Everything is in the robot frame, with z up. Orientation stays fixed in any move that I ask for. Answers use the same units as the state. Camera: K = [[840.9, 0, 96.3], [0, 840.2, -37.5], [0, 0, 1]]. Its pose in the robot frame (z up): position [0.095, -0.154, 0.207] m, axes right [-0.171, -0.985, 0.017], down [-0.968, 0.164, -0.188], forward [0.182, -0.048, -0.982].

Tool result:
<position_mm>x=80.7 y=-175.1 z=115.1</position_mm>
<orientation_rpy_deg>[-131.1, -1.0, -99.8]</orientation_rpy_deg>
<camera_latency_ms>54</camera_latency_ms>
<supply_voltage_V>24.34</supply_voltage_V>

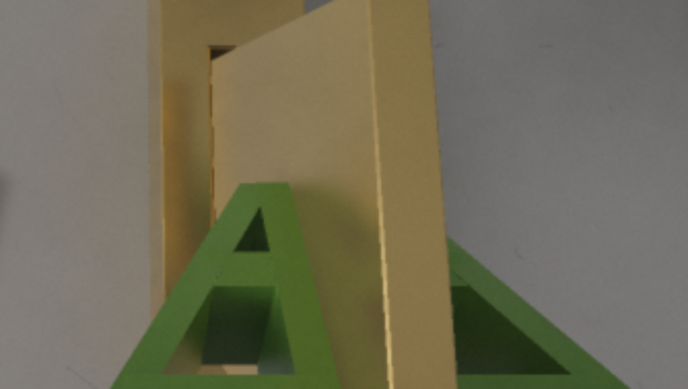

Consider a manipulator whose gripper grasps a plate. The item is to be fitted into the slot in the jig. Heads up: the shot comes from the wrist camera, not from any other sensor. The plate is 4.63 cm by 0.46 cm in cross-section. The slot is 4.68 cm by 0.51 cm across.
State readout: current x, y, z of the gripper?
x=80.7 y=-175.1 z=115.1
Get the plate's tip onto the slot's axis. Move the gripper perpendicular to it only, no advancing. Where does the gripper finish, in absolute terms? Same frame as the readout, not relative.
x=84.4 y=-181.1 z=115.1
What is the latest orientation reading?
[-131.1, -1.0, -99.8]
